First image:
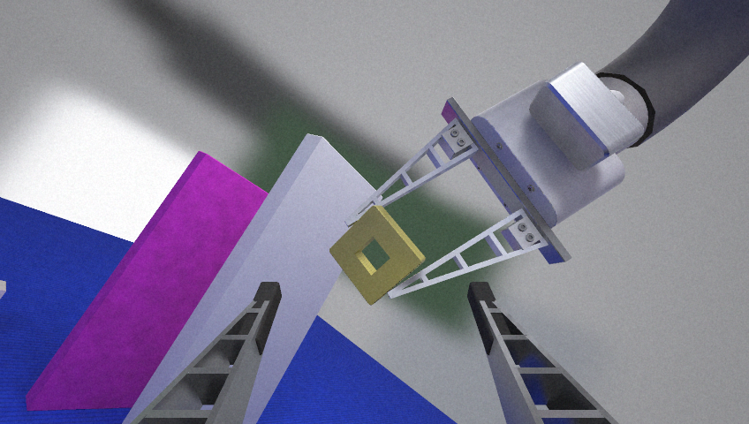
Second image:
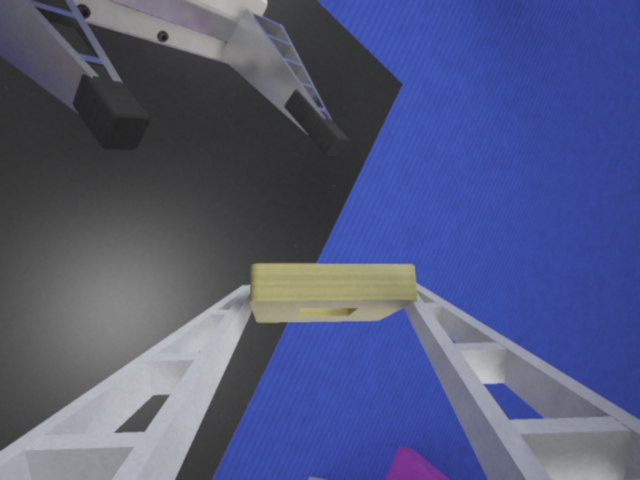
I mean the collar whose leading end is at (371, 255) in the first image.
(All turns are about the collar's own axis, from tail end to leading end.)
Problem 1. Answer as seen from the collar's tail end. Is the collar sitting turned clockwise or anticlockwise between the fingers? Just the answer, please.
clockwise
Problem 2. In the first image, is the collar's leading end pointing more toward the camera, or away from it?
toward
